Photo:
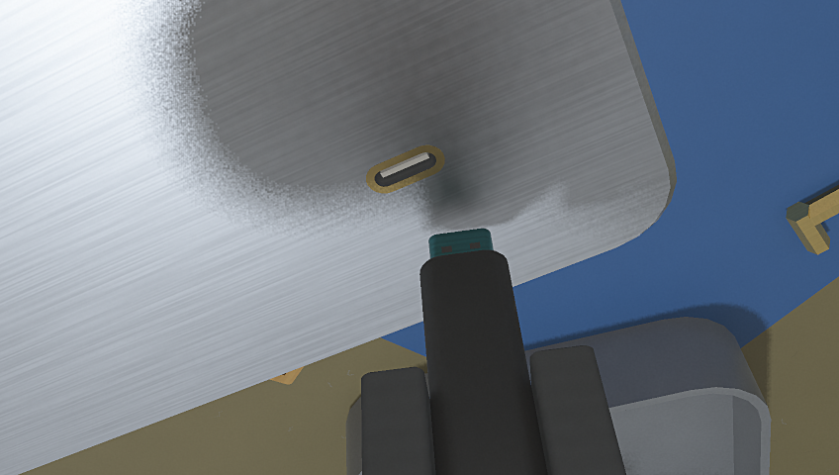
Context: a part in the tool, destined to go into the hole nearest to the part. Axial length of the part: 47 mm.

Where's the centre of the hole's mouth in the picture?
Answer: (405, 169)
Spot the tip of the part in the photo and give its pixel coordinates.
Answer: (459, 236)
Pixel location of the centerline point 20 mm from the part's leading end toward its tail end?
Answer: (475, 355)
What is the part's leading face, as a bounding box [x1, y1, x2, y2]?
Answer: [428, 227, 490, 246]
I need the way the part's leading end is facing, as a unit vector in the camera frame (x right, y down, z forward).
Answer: [-0.06, -0.68, 0.73]
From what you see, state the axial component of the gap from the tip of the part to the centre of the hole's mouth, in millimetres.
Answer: 3
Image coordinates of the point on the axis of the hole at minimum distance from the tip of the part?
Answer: (406, 185)
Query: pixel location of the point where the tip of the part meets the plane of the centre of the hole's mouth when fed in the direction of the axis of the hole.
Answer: (456, 221)
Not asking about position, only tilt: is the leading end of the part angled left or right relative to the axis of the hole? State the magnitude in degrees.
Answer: 1.4° right
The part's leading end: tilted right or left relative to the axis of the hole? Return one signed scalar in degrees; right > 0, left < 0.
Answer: 1.4
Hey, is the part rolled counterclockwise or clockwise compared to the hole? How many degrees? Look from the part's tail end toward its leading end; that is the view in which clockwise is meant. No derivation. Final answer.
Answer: 17.7° clockwise
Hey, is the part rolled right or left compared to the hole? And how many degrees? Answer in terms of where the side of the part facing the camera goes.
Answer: 17.7° right
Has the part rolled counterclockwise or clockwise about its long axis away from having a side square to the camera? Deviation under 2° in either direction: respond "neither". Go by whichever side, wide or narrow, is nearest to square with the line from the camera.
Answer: neither
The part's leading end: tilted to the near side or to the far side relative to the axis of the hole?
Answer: Near side
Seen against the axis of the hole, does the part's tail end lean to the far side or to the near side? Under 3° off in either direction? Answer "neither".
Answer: neither
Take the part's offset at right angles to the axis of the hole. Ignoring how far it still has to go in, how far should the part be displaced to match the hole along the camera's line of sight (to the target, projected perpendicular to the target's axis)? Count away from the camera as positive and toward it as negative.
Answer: -10 mm
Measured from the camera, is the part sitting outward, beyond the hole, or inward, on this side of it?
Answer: Outward
